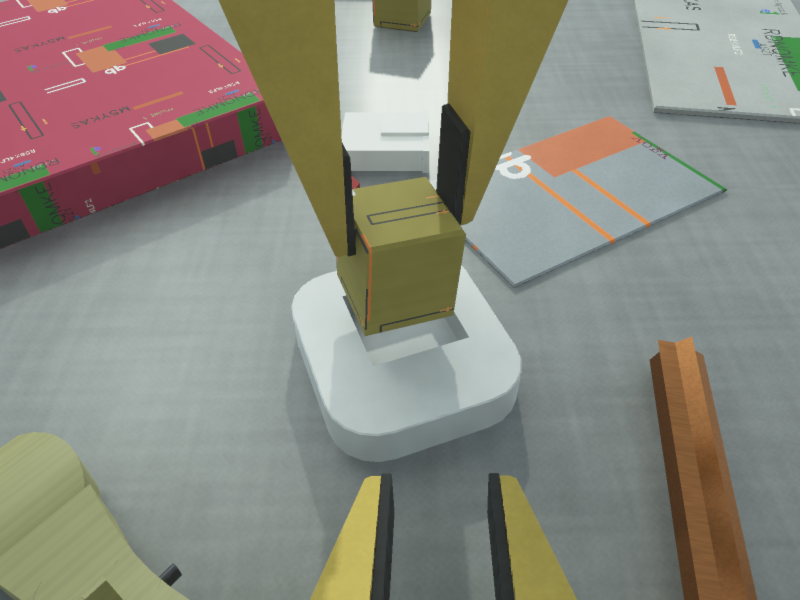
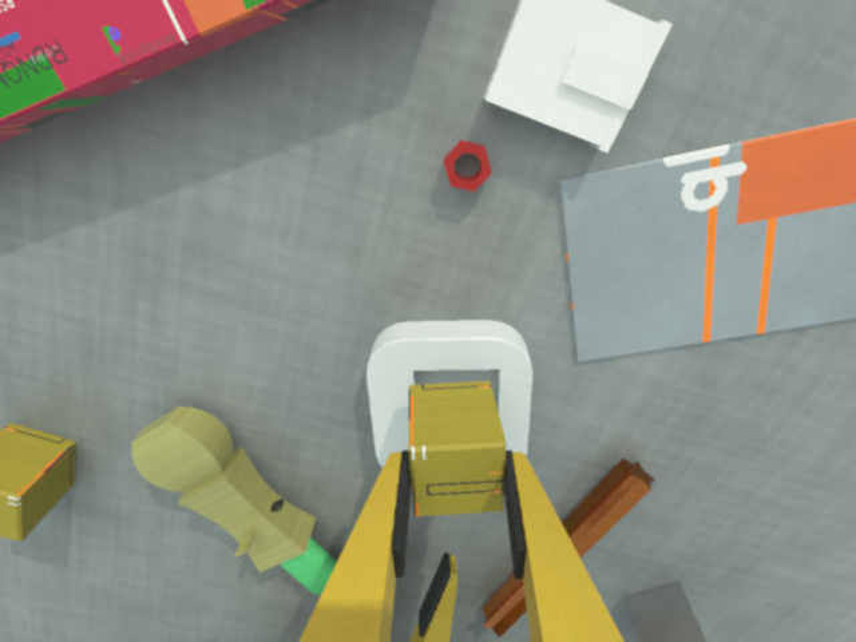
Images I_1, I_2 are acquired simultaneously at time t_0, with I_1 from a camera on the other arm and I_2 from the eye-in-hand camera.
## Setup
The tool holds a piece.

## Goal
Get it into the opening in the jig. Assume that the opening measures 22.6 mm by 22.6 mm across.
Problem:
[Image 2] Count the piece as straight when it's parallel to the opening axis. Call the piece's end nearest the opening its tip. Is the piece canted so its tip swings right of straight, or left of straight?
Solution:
Left
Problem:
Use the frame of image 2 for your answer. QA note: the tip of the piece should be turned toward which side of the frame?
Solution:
Right
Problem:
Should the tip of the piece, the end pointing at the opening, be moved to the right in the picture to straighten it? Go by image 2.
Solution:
Yes
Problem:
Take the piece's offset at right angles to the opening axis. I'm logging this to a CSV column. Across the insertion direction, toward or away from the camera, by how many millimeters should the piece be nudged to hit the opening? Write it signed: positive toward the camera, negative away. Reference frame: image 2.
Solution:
-1.5
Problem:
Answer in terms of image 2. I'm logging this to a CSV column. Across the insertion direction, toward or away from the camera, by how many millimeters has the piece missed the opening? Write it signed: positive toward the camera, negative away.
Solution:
1.5
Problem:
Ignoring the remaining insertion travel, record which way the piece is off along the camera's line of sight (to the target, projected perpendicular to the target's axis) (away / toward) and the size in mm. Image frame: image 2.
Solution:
Toward, 1.5 mm
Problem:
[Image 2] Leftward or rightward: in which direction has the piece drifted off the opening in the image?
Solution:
Leftward
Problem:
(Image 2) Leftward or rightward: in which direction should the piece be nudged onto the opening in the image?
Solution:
Rightward
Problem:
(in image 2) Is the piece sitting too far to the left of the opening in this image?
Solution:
Yes
